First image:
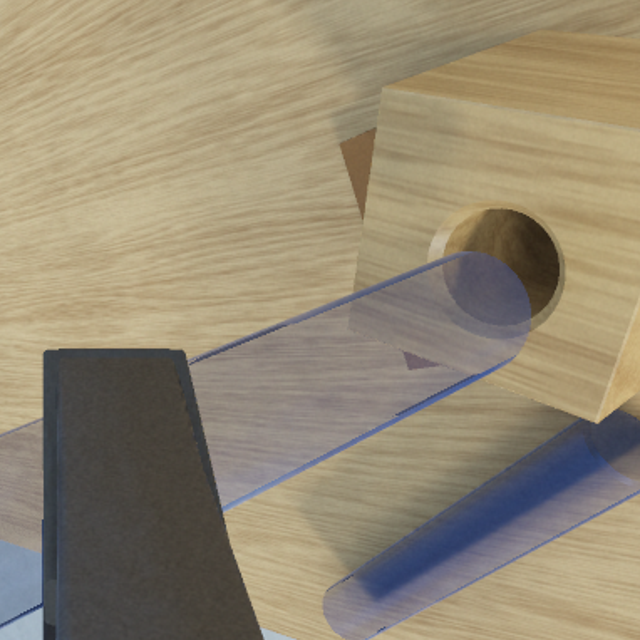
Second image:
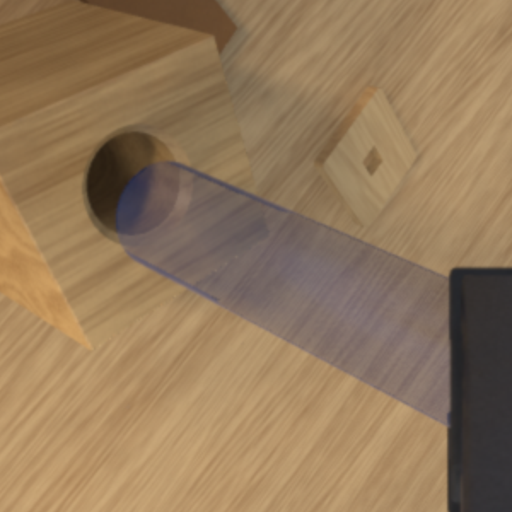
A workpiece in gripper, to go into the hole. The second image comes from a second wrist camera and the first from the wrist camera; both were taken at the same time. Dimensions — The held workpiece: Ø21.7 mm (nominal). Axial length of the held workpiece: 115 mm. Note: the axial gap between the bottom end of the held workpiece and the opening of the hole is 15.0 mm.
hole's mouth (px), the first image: (491, 271)
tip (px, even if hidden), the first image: (472, 312)
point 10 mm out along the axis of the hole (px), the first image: (461, 289)
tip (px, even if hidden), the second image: (161, 213)
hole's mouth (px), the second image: (140, 187)
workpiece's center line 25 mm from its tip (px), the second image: (248, 255)
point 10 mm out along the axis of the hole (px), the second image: (169, 199)
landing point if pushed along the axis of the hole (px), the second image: (118, 194)
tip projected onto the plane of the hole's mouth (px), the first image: (518, 284)

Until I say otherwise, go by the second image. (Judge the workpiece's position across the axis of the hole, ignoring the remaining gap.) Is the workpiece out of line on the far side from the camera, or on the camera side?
On the camera side, 4 mm.

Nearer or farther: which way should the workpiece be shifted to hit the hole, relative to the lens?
Farther

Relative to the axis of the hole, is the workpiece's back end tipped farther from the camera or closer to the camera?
farther

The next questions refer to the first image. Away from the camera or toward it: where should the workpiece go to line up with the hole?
Away from it

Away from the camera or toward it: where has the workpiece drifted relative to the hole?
Toward it
